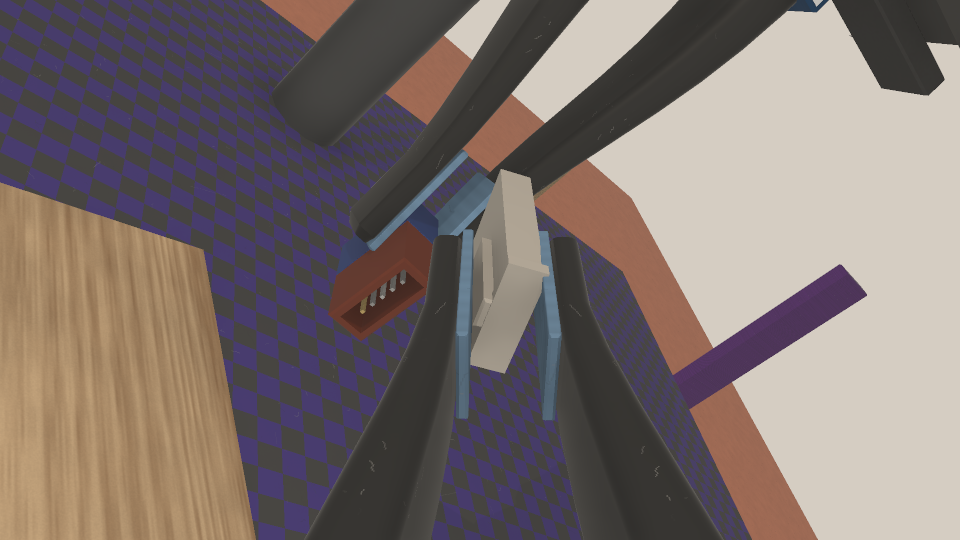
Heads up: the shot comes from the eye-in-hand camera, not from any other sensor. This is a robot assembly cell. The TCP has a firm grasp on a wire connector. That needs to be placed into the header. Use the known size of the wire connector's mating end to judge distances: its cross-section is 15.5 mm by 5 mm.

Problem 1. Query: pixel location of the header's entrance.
[381, 302]
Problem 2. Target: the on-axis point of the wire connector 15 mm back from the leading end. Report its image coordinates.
[502, 262]
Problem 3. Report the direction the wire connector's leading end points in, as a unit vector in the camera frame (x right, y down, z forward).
[-0.01, -0.53, 0.85]
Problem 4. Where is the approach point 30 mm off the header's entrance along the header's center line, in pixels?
[367, 424]
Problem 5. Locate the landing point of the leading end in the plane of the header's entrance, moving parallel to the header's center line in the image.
[498, 206]
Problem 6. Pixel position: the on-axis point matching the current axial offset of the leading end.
[380, 310]
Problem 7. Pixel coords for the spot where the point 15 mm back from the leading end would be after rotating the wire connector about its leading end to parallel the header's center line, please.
[504, 264]
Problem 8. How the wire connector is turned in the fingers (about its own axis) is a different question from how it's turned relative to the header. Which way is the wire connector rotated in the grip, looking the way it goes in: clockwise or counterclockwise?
clockwise
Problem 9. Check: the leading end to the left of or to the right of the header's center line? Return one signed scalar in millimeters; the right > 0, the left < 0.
+19.7
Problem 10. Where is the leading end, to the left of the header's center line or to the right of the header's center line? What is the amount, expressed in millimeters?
19.7 mm right
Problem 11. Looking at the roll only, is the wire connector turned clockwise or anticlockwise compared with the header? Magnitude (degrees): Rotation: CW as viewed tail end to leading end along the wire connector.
31° anticlockwise
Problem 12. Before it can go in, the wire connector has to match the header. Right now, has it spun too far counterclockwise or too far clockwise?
counterclockwise
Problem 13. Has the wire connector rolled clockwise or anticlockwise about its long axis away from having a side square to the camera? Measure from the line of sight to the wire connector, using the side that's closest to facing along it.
clockwise
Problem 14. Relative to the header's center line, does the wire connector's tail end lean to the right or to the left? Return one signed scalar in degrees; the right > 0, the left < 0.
-1
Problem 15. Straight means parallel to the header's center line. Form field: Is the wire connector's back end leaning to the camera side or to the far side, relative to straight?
The back end leans 2° to the camera side.
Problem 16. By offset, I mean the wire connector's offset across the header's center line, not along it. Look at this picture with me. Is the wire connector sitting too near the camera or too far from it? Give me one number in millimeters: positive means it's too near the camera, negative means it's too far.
+20.3 mm
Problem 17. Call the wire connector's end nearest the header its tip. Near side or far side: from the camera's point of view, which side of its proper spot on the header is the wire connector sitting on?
Near side
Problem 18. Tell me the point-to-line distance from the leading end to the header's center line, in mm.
28.3
